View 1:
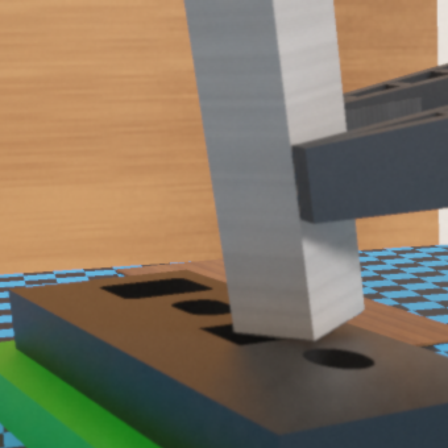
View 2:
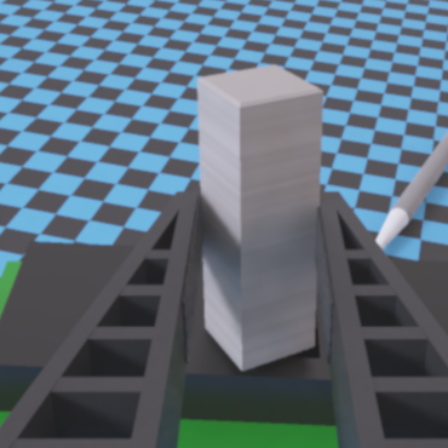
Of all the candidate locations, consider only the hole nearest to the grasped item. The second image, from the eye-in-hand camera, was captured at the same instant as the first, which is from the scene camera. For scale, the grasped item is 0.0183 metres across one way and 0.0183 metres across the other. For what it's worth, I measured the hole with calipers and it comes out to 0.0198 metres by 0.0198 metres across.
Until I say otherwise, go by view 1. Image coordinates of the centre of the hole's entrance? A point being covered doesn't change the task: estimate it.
(264, 330)

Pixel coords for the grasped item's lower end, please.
(300, 323)

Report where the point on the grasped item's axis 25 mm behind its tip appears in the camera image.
(284, 194)

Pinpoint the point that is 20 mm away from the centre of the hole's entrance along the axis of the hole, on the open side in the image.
(258, 226)

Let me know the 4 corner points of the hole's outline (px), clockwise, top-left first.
(197, 328), (287, 316), (333, 332), (239, 346)

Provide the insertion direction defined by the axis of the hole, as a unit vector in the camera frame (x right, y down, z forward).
[0.02, 0.94, 0.33]

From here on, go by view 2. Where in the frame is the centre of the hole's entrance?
(276, 326)

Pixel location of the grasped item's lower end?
(258, 338)

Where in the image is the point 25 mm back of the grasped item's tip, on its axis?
(258, 243)

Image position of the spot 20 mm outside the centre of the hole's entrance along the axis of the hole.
(282, 259)

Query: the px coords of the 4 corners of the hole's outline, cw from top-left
(235, 297), (315, 301), (320, 358), (232, 354)

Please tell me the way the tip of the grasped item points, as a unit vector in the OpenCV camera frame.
[0.00, 0.90, 0.43]

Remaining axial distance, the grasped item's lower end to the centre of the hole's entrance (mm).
1.3 mm

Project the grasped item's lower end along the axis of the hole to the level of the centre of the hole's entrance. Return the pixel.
(258, 343)

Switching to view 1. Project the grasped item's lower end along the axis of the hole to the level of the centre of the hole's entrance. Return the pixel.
(300, 330)

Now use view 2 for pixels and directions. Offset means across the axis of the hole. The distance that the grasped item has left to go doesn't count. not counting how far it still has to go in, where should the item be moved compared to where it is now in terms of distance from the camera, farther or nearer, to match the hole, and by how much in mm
farther, 6.0 mm

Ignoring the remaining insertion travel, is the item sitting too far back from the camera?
No.

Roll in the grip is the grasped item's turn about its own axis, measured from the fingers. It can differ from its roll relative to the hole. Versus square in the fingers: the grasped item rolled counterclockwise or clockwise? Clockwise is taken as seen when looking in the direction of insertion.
Counterclockwise

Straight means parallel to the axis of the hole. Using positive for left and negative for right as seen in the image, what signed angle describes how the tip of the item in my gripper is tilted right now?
-3.9°

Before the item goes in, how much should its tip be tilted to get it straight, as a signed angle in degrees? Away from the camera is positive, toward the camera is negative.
+6.5°

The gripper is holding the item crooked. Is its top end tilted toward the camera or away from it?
away

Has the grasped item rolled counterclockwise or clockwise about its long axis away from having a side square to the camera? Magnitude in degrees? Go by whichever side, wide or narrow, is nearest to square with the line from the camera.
Counterclockwise, 28.8°

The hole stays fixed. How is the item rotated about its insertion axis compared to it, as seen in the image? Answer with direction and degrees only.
counterclockwise 28.8 degrees

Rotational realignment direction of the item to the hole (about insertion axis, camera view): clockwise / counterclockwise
clockwise
